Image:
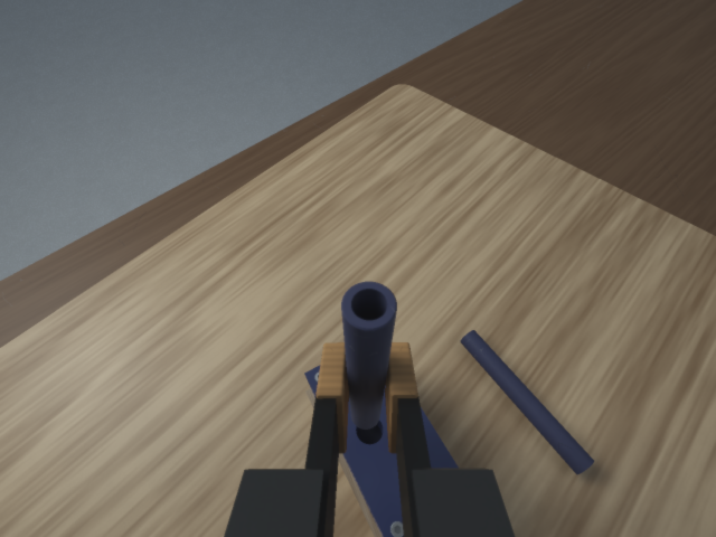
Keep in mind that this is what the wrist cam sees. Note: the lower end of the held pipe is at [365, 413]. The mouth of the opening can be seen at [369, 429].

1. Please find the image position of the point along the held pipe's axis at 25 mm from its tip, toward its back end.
[366, 393]
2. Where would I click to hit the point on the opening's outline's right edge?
[383, 429]
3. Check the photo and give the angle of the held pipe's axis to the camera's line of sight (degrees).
14
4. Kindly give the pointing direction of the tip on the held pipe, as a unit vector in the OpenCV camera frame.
[0.01, 0.57, 0.82]
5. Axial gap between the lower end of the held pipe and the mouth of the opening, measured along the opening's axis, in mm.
Can't tell exactly when looking along the axis: about 13 to 31 mm. A side view would settle it.
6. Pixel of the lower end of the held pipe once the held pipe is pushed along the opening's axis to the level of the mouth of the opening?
[365, 425]
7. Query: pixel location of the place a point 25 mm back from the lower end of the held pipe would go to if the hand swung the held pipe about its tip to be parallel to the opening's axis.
[365, 395]
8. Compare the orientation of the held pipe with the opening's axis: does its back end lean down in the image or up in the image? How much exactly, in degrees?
1° up
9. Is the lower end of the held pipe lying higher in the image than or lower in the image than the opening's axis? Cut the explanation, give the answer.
Higher
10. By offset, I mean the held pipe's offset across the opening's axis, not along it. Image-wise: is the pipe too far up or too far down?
Too far up
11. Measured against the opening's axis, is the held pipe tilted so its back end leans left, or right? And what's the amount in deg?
1° right
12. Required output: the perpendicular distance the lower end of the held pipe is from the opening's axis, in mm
2.3
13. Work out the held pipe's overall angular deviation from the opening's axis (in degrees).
2
